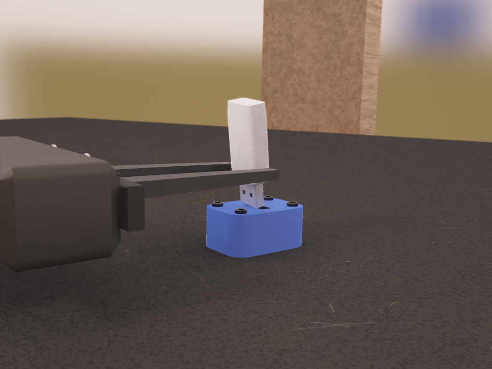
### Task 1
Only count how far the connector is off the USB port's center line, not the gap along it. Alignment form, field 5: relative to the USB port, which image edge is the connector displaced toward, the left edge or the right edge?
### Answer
Left edge
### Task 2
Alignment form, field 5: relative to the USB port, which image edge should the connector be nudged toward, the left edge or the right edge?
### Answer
Right edge
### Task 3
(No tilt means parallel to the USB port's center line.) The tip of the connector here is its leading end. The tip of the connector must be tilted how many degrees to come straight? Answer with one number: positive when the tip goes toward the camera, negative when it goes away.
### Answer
+10.6°
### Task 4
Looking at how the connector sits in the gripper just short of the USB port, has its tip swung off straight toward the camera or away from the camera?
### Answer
Its tip has swung 10.6° away from the camera.
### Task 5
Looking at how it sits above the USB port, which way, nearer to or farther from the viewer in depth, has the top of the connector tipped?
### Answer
Toward the viewer
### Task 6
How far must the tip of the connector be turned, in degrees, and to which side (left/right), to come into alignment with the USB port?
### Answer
4.5 degrees, left
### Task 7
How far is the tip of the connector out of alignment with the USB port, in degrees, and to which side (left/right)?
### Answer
4.5 degrees, right
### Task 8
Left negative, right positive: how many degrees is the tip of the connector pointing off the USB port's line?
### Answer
4.5°
